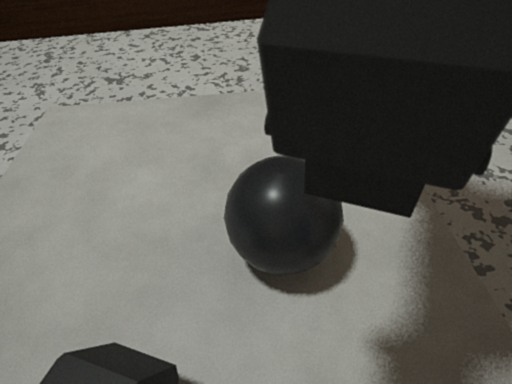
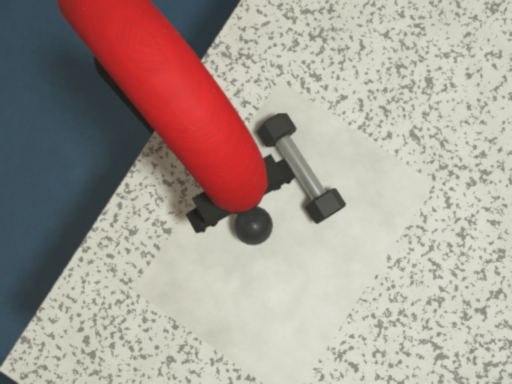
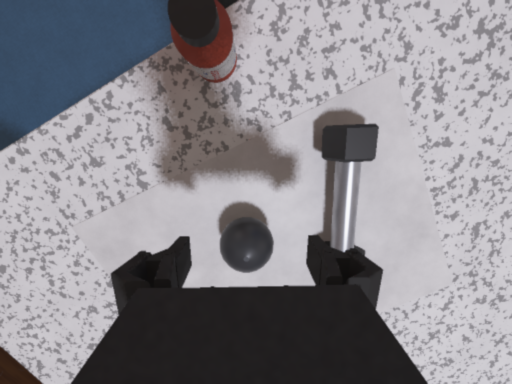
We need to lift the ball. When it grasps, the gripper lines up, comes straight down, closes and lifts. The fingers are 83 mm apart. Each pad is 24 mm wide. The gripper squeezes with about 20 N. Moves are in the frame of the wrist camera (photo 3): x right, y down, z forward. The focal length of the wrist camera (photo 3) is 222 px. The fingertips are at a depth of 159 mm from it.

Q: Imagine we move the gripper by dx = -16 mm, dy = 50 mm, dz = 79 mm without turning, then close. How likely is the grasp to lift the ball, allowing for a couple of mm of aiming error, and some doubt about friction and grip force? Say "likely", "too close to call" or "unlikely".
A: unlikely

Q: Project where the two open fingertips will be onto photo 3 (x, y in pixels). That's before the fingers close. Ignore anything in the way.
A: (197, 278) and (275, 277)
